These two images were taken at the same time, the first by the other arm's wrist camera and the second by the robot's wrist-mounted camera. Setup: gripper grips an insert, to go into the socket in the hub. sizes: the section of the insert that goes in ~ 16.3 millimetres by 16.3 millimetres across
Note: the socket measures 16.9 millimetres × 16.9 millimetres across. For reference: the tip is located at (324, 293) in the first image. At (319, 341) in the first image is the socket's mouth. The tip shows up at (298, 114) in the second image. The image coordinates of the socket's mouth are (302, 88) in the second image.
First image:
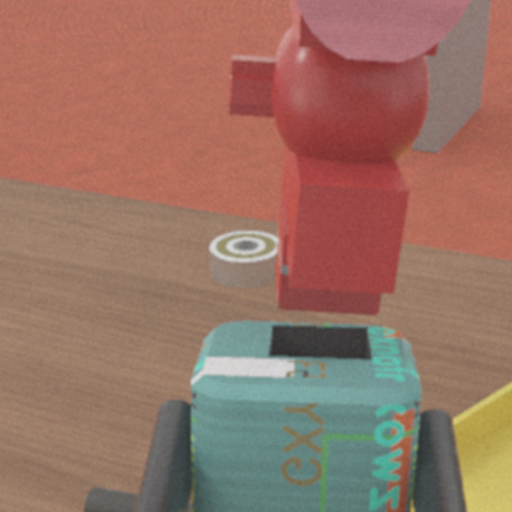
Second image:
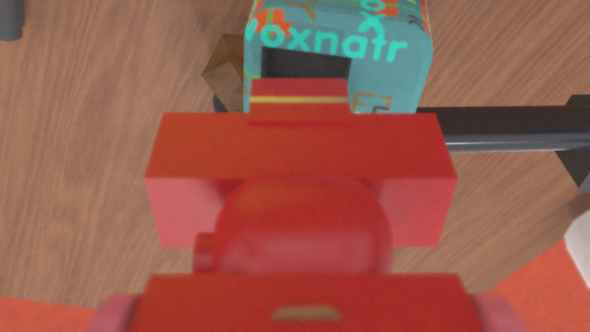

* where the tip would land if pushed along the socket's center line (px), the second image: (302, 86)
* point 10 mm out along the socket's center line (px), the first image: (322, 284)
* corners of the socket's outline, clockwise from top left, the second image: (261, 45), (352, 57), (339, 126), (258, 115)
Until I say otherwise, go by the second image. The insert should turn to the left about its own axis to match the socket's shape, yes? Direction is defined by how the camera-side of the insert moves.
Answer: no
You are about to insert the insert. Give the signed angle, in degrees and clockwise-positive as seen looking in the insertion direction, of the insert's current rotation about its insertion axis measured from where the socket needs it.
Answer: -4°
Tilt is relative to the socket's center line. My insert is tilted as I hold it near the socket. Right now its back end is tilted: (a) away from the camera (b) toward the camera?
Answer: b
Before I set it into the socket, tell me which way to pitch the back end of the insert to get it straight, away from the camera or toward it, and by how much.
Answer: Away from the camera by 4°
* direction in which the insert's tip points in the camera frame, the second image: [-0.01, -0.67, 0.74]
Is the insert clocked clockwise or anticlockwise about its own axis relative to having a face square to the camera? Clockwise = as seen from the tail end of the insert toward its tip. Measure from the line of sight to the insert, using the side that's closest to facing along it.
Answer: clockwise
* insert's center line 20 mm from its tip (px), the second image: (300, 191)
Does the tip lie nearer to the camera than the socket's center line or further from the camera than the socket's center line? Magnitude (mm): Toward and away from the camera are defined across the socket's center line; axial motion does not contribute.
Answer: nearer, 0.4 mm
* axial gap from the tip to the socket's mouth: 8.4 mm
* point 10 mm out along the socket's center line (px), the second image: (297, 121)
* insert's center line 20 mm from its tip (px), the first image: (338, 176)
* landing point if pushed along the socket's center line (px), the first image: (322, 341)
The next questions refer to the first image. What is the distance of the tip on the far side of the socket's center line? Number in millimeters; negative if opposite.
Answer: 0.1
